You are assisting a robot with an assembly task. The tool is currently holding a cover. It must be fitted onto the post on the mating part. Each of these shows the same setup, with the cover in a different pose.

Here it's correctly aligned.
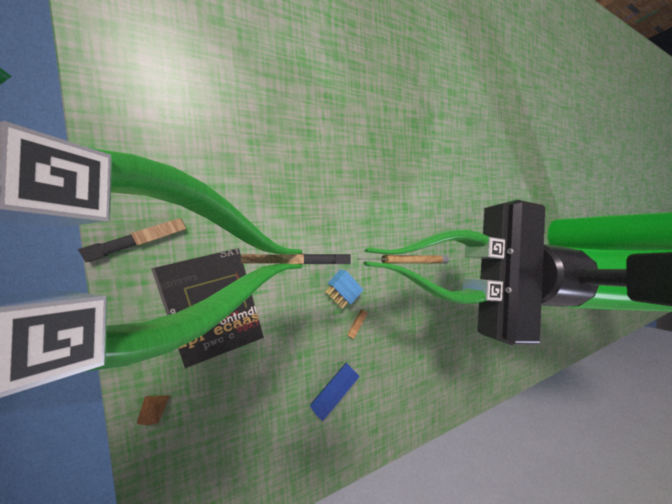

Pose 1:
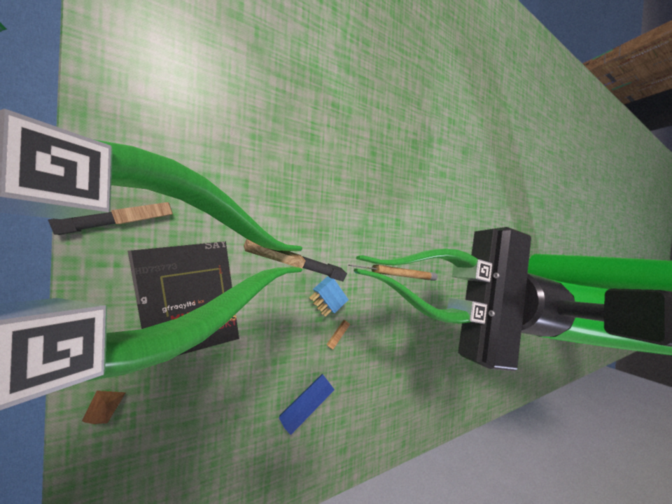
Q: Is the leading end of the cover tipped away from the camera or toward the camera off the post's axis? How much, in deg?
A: 4.4° away
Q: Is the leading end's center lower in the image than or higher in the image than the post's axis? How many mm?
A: 7.7 mm lower
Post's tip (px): (350, 265)

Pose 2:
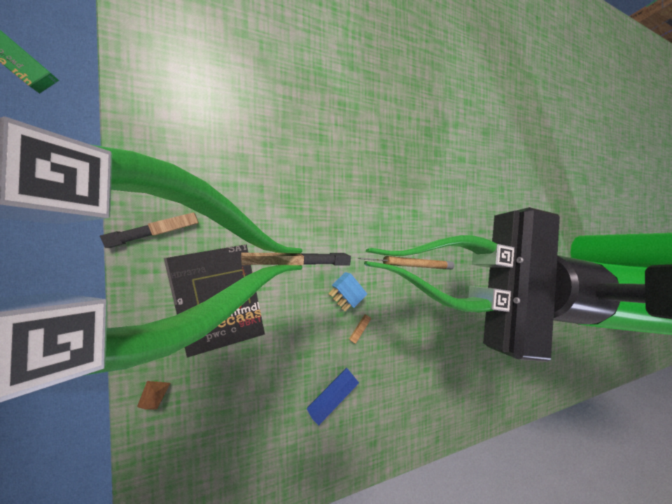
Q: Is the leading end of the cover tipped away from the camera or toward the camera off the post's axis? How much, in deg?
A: 3.9° away
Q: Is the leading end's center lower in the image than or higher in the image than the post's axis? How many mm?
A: 1.2 mm lower
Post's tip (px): (359, 258)

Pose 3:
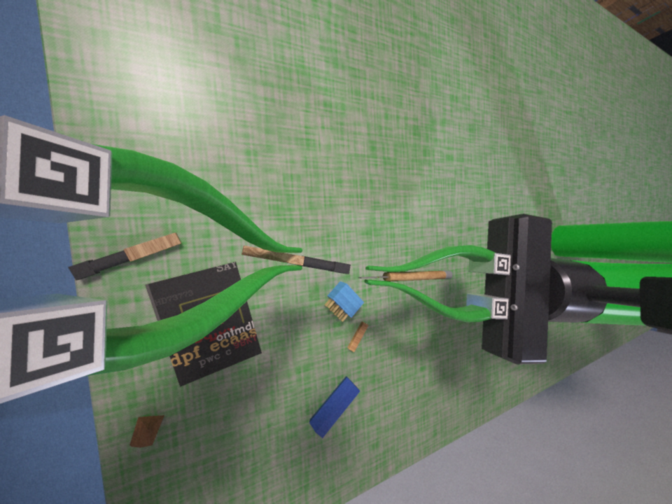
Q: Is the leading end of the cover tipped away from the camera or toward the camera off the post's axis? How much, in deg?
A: 1.0° away
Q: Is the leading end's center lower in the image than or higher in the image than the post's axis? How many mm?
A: 6.7 mm higher
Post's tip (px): (359, 277)

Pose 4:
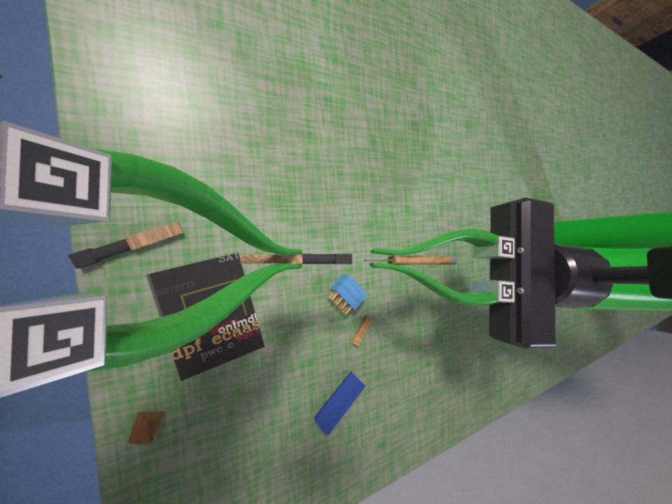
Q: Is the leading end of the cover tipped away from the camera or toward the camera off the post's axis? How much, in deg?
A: 8.3° toward
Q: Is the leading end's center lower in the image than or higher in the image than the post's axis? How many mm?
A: 0.9 mm higher
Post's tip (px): (365, 260)

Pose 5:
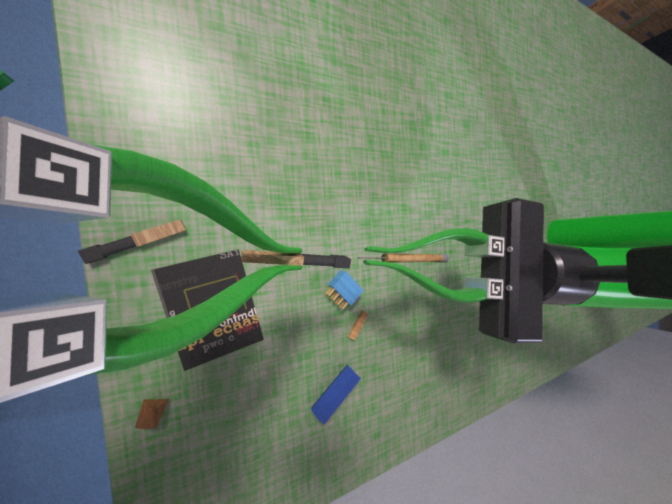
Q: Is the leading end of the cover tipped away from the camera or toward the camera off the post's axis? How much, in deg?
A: 0.1° toward
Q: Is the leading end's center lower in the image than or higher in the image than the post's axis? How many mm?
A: 3.0 mm lower
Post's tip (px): (358, 257)

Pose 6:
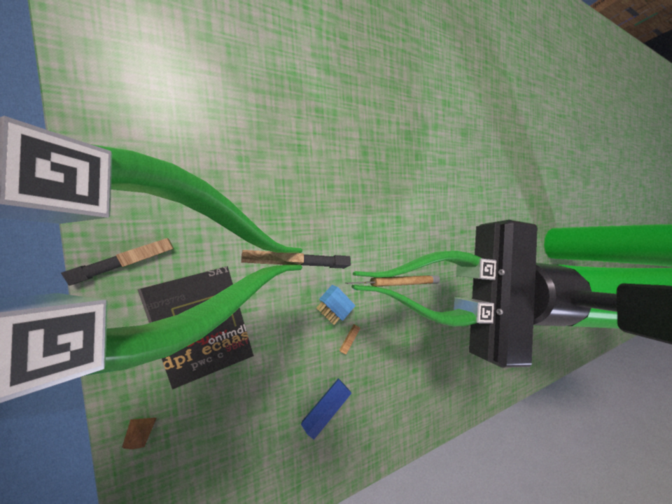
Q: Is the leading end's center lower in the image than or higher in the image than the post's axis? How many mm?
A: 15.7 mm higher
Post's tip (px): (346, 283)

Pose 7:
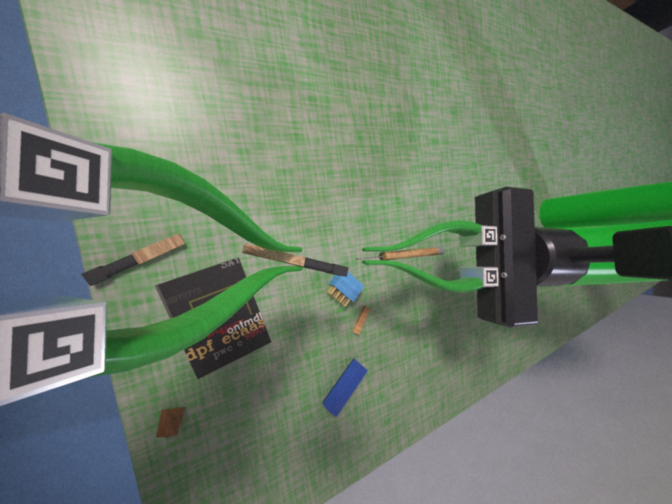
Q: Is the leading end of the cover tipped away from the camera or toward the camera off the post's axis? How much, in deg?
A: 7.1° away
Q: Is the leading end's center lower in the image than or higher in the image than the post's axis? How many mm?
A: 8.7 mm lower
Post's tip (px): (357, 258)
